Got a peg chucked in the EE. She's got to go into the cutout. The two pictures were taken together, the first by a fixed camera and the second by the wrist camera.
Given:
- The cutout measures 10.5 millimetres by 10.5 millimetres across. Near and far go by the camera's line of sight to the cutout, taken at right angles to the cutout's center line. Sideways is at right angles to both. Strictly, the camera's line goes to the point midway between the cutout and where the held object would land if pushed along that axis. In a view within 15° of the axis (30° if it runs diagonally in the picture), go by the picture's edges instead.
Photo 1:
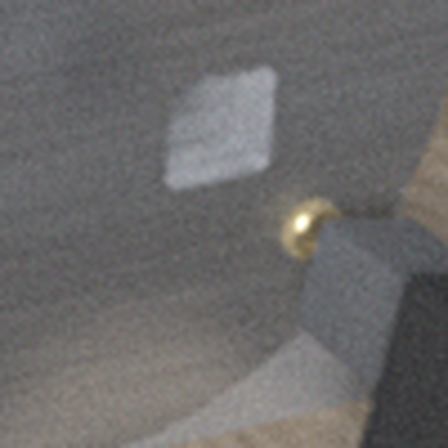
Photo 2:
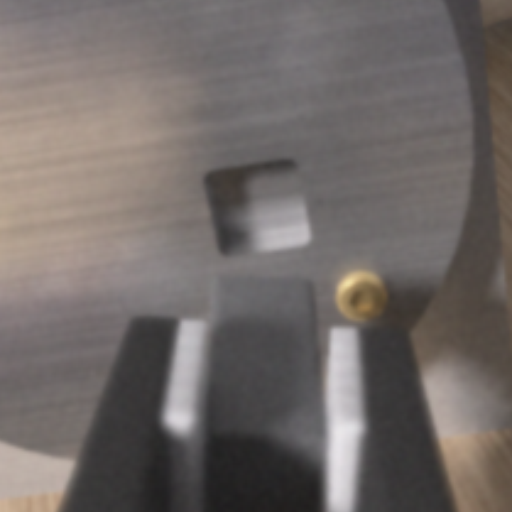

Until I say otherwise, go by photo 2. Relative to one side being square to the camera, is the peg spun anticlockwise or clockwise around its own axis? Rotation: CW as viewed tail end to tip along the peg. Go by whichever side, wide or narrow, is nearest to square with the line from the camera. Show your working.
Across its tip, its midline runs from (210, 320) to (311, 323)
Square to the camera, that would run from (210, 323) to (311, 321)
So it's rolled about 3° clockwise
So: clockwise
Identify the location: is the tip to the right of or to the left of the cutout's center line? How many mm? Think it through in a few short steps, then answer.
Tip at (261, 322), cutout at (257, 208)
Gap along the axis ≈ 20.7 mm
Pushed straight in, it lands at (263, 233)
Its miss has a component of 7.4 px to the right
Scale that way ≈ 8.98 px/mm
Offset = 7.4 / 8.98 = 0.8 mm
So: right, 0.8 mm
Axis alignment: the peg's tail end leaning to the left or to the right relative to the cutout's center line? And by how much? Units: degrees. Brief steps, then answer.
Tip at (261, 322)
20 mm back along its center line: (263, 434)
If it were straight, that would be at (258, 433)
The difference has a component of 5.7 px to the right
At about 11.62 px/mm, that's 5.7 / 11.62 = 0.5 mm
Its tail end leans asin(0.5 / 20) = 1° that way, so its tip points to the left
So: right, 1°
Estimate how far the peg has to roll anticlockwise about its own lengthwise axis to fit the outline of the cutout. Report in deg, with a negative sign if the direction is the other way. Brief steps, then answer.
Across its tip, its midline runs from (210, 320) to (311, 323)
Matched to the cutout, that would run from (211, 330) to (311, 314)
So it's rolled about 12° clockwise
So: 12
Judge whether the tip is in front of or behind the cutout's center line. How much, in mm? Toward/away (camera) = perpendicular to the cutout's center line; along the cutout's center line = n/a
behind, 3.0 mm
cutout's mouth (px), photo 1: (220, 128)
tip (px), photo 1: (357, 272)
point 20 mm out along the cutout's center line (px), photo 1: (352, 236)
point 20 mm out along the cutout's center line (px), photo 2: (254, 291)
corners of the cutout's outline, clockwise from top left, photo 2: (201, 172), (296, 156), (311, 244), (219, 258)
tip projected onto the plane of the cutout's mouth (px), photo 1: (220, 159)
